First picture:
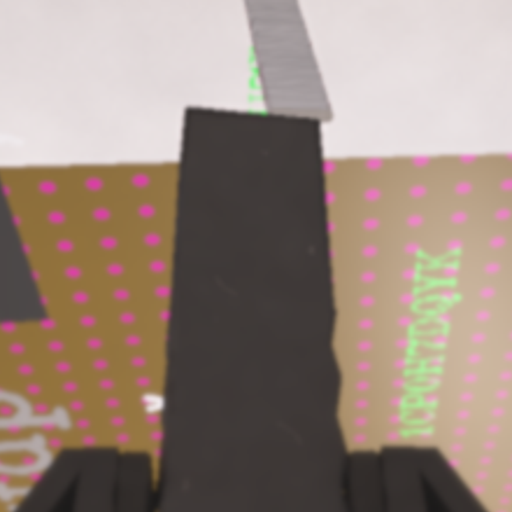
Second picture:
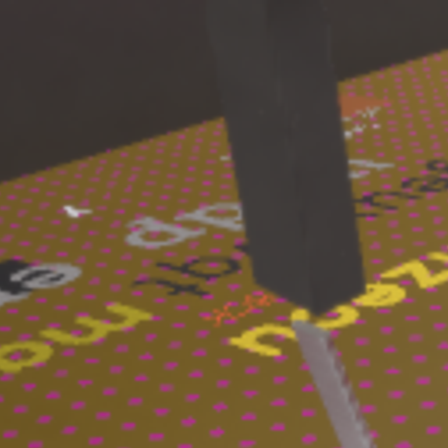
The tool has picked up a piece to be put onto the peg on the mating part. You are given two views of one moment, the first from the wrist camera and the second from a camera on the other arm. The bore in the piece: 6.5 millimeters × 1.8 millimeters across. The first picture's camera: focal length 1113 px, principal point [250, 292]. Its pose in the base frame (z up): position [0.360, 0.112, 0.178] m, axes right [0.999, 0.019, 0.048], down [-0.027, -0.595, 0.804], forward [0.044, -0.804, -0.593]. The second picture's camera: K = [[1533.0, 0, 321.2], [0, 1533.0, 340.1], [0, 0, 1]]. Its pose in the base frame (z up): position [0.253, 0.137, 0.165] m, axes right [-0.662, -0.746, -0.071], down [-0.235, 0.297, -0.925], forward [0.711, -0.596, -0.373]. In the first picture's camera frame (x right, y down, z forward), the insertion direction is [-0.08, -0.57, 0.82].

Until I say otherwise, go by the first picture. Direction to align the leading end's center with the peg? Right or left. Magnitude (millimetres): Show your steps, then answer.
Leading end at [248, 141], peg at [300, 115]
Gap along the axis ≈ 7.3 mm
Pushed straight on, it lands at [242, 103]
Its miss has a component of 54.0 px left
Scale that way ≈ 11.29 px/mm
Offset = 54.0 / 11.29 = 4.8 mm
Final answer: Right, 4.8 mm
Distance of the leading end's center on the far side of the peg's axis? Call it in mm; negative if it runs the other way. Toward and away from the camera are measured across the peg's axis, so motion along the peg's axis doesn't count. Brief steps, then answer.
The first picture: leading end at [248, 141], peg at [300, 115]
The second picture: leading end at [310, 289], peg at [310, 328]
Let g be the gap along the axis, d the offset away from the first picture's camera, and s the offset to the right in the first picture
s ≈ -4.8 mm
In the first picture it looks 1.0 mm out along the axis: 0.45 g + 0.89 d + 0.05 s = 1.0
In the second picture it looks 3.6 mm out along the axis: 0.86 g + 0.35 d + 0.38 s = 3.6
Solving: g = 7.2 mm, d = -2.3 mm
Final answer: -2.3
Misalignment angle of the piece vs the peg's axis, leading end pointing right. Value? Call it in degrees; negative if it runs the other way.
6
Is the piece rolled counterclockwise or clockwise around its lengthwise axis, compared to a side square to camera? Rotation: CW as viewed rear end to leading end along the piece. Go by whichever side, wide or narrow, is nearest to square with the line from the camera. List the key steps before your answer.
Across its leading end, its midline runs from [181, 135] to [315, 147]
Square to the camera, that would run from [181, 141] to [316, 141]
So it's rolled about 7° clockwise
Final answer: Clockwise
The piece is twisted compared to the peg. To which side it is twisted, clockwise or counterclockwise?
Clockwise
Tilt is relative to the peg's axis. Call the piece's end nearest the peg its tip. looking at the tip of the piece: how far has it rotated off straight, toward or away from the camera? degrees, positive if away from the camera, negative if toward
-10°
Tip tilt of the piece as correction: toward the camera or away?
As correction, the tip should be tilted 10° away from the camera.
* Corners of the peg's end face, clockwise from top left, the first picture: [267, 107], [333, 109], [332, 123], [266, 121]
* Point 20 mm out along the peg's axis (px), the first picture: [330, 234]
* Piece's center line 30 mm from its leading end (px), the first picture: [249, 434]
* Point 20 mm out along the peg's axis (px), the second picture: [243, 168]
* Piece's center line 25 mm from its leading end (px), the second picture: [271, 50]
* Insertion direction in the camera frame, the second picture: [0.32, 0.79, 0.53]
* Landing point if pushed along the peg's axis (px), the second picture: [333, 346]
